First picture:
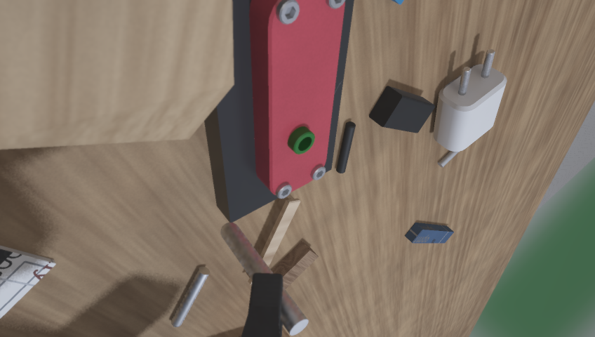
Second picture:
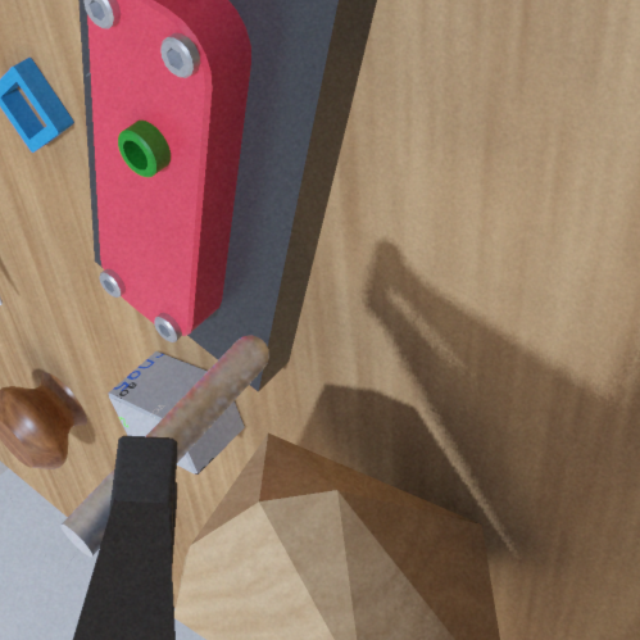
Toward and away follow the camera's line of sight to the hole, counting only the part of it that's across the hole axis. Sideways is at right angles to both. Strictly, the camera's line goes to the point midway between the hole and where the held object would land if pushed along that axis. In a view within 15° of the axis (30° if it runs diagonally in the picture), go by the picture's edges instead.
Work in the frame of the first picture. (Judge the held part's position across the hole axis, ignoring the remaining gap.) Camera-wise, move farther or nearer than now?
Farther
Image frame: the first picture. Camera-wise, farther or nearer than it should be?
Nearer
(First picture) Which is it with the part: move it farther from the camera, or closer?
Move it farther from the camera, 18 mm.
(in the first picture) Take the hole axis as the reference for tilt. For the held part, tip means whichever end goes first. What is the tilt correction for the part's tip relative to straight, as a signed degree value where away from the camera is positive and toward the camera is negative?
-3°
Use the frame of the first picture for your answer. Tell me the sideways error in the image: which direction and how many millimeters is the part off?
Left, 37 mm
